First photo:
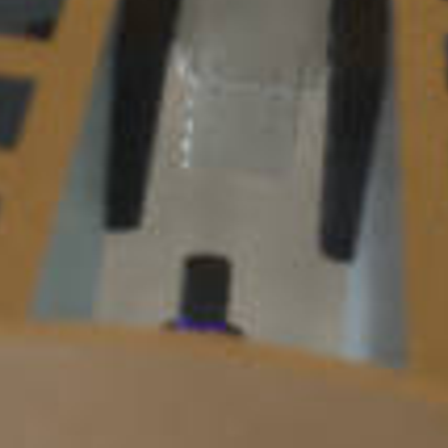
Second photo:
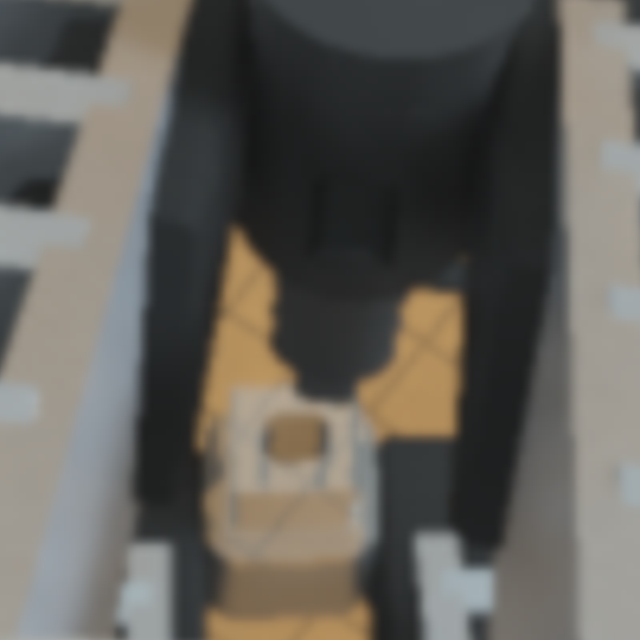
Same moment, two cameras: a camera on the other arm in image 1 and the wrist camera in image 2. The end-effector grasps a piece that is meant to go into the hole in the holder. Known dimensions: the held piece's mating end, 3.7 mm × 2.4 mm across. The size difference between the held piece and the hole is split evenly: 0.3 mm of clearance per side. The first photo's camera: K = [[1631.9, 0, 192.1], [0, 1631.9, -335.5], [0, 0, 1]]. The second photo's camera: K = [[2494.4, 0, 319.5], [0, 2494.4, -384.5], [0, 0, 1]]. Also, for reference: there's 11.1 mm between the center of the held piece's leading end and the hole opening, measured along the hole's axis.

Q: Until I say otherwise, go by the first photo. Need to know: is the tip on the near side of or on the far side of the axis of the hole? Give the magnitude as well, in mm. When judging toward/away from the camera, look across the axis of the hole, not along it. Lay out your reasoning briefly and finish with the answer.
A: The first photo: tip at (208, 264), hole at (239, 143)
The second photo: tip at (326, 383), hole at (295, 437)
Let g be the gap along the axis, d the offset away from the first photo's camera, and s the offset to the right in the first photo
s ≈ -1.3 mm
In the first photo it looks 8.8 mm out along the axis: 0.77 g - 0.64 d = 8.8
In the second photo it looks 3.0 mm out along the axis: 0.3 g + 0.95 d - 0.13 s = 3.0
Solving: g = 11.0 mm, d = -0.5 mm
Final answer: Near side, 0.5 mm

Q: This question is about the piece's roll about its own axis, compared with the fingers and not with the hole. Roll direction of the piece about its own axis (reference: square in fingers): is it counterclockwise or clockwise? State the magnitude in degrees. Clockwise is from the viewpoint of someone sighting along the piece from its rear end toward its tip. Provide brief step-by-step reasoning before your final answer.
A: Across its tip, its midline runs from (183, 264) to (232, 265)
Square in the fingers, that would run from (183, 264) to (232, 265)
So it's rolled about 0°
Final answer: 0 deg

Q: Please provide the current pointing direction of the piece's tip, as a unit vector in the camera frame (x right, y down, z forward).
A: [0.08, -0.93, -0.36]

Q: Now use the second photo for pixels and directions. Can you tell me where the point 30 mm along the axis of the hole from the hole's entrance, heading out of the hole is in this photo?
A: (314, 248)

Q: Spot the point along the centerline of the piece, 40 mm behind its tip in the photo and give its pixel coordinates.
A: (368, 104)

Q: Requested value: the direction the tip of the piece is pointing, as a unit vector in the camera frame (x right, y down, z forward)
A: [-0.04, 0.55, 0.83]

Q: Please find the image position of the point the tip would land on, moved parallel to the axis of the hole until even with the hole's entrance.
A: (318, 444)

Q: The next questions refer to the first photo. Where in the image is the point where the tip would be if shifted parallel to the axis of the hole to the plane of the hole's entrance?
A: (221, 145)
